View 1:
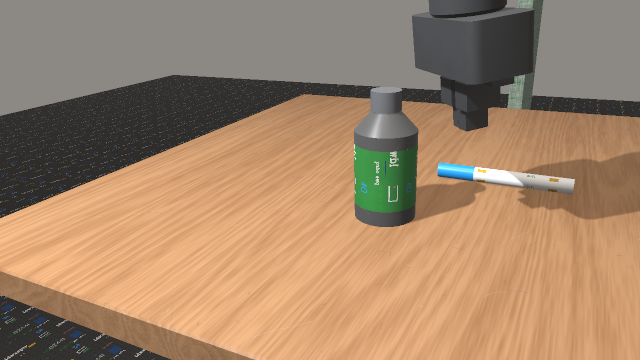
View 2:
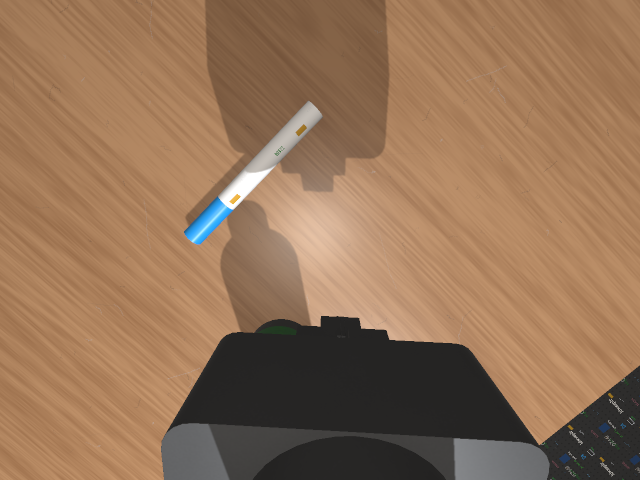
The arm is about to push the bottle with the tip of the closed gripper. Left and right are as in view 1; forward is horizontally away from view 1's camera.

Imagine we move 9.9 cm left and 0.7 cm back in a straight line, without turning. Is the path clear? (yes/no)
no
